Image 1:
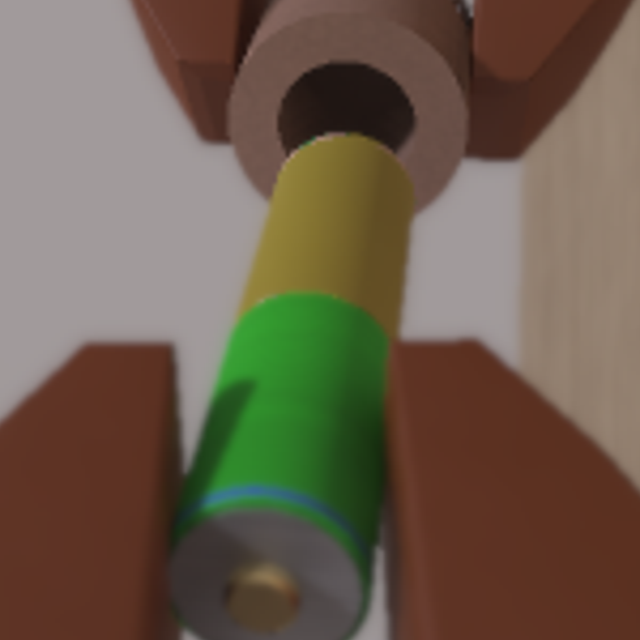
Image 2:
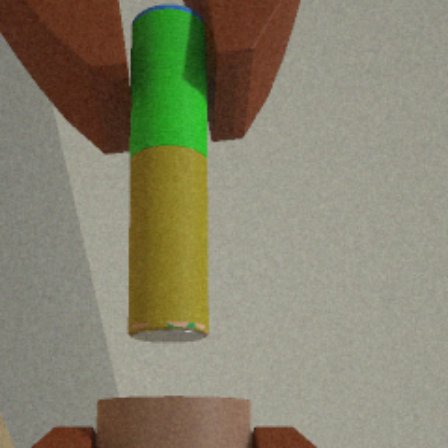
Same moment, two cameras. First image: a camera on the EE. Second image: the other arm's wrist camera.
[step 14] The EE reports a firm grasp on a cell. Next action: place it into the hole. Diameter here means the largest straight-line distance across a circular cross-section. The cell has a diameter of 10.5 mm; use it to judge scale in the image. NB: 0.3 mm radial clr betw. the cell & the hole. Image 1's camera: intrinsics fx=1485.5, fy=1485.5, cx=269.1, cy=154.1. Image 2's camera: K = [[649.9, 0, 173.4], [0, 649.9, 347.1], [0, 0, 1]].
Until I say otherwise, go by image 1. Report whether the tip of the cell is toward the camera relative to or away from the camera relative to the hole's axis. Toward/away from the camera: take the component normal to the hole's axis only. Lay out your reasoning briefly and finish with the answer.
Image 1: tip at (345, 195), hole at (346, 126)
Image 2: tip at (168, 337), hole at (173, 401)
Let g be the gap along the axis, d the offset away from image 1's camera, and s the offset to the right in image 1
s ≈ 1.0 mm
In image 1 it looks 5.1 mm out along the axis: 0.4 g + 0.92 d - 0.01 s = 5.1
In image 2 it looks 8.3 mm out along the axis: 1.0 g - 0.06 d - 0.01 s = 8.3
Solving: g = 8.4 mm, d = 1.9 mm
Final answer: away
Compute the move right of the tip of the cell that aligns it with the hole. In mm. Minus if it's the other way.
-1.0
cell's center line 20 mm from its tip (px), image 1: (317, 332)
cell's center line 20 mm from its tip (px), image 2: (168, 190)
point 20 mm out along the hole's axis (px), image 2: (173, 247)
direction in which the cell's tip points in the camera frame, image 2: [0.00, 0.99, -0.15]
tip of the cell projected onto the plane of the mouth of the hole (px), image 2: (168, 402)
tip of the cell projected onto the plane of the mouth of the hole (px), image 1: (354, 149)
